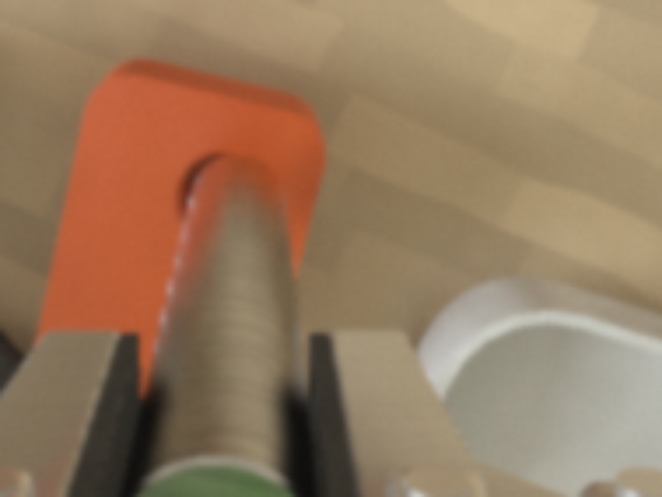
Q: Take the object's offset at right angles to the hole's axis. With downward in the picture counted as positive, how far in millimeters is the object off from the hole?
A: -2.6 mm
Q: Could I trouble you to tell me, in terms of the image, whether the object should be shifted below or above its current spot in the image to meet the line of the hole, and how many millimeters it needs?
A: Below, 2.6 mm
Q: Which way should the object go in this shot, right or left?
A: It should go left.
